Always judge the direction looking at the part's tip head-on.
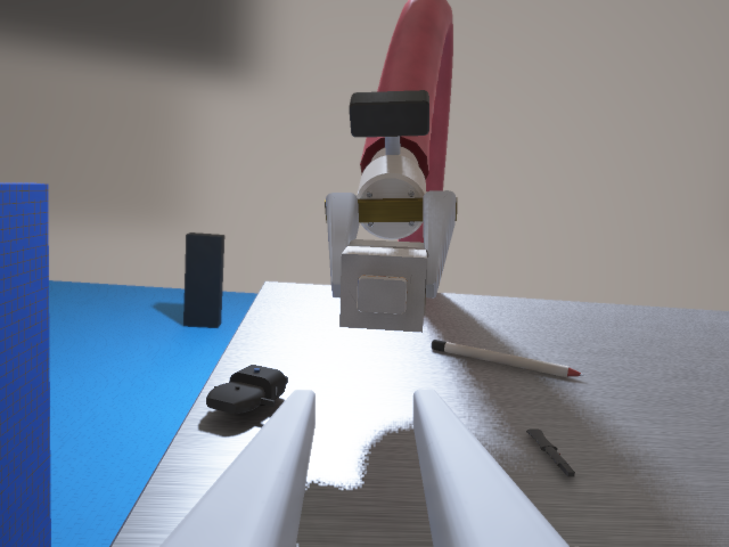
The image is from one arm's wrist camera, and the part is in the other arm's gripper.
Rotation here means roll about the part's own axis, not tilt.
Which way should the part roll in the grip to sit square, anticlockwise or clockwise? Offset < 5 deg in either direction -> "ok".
ok
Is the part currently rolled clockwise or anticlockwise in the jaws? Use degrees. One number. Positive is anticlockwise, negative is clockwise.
-3.5
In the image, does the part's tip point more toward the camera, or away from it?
Toward
